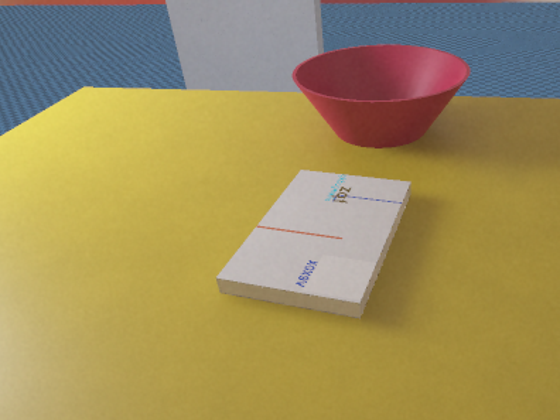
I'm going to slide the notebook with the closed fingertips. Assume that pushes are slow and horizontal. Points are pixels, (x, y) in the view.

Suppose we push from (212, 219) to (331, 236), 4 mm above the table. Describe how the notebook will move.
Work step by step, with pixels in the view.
In the view, it goes mostly right.
The center of mass is at (325, 231).
The push's line passes through the center of mass.
Pushing right, through the center of mass, slides it with almost no turn.
Answer: It slides along with almost no turn.
